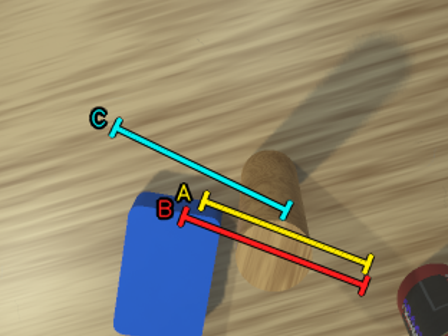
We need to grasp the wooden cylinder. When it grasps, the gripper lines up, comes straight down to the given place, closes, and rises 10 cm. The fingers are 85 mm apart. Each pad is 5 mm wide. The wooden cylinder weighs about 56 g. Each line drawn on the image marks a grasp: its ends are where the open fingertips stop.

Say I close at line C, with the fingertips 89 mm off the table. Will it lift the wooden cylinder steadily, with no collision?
No.
